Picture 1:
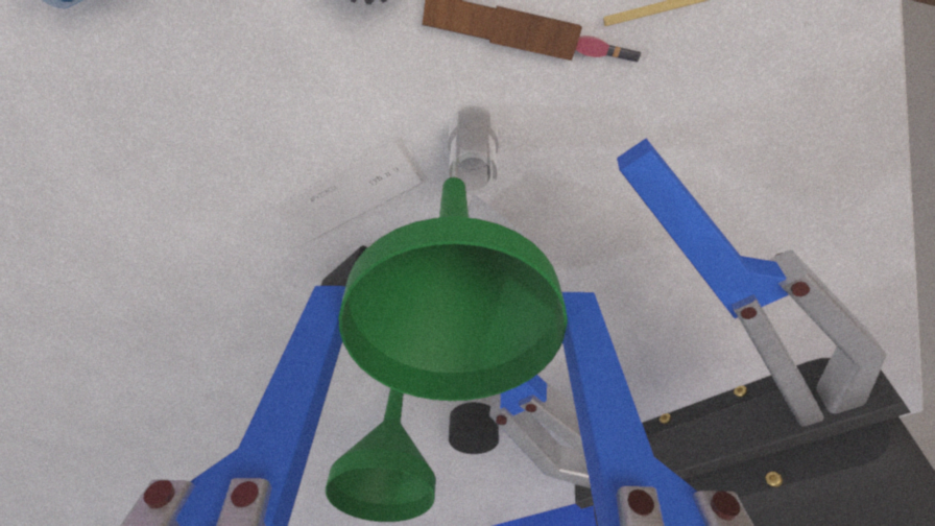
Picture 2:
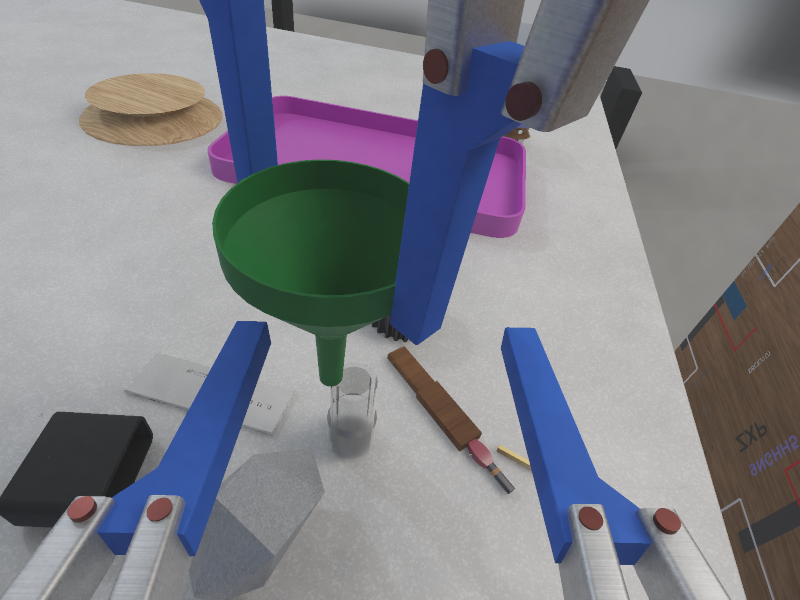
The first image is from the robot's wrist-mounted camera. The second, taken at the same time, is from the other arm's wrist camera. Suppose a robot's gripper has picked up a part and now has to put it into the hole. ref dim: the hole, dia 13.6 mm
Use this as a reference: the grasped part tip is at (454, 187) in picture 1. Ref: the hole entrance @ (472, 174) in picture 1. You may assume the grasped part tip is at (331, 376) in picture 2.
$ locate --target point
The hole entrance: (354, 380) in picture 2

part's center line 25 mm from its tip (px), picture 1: (453, 224)
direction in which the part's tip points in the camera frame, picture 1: [-0.02, -0.62, 0.78]
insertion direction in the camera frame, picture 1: [0.01, -0.60, 0.80]
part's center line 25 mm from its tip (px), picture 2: (331, 336)
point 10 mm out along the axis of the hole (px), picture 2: (355, 364)
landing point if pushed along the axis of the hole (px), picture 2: (331, 377)
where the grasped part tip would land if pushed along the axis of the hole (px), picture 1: (454, 187)
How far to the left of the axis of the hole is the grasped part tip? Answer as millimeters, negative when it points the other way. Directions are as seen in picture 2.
8.9
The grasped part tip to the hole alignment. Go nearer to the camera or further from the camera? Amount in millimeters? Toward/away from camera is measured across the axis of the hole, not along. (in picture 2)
1.6 mm nearer
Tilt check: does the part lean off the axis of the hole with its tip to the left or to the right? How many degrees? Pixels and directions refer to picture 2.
0 deg
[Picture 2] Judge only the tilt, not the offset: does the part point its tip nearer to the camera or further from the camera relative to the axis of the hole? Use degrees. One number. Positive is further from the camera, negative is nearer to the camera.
2
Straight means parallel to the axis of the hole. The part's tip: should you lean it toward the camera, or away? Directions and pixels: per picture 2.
toward
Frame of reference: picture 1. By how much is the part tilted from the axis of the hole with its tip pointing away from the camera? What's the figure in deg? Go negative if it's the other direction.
-1
